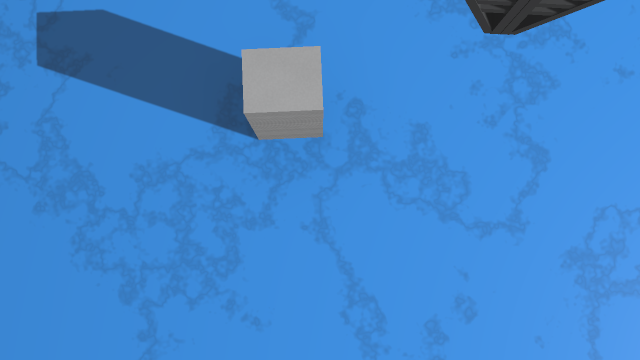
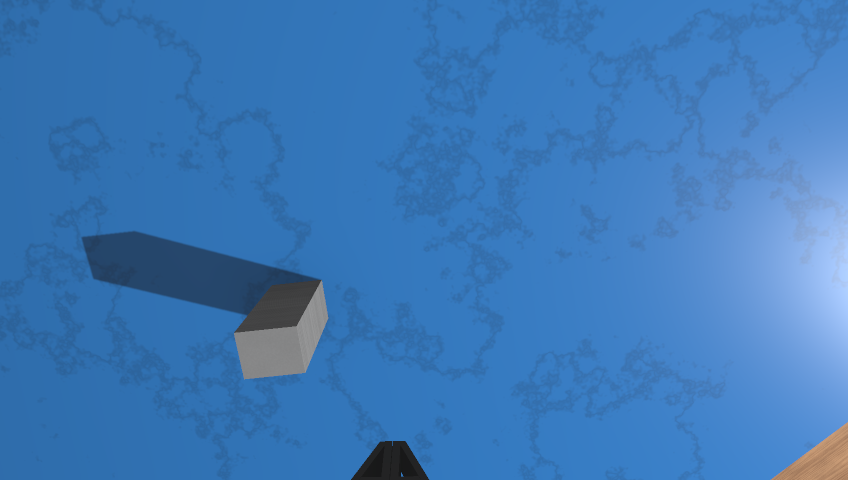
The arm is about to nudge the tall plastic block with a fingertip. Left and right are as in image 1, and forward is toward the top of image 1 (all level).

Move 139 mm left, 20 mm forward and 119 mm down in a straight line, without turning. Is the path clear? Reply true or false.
true
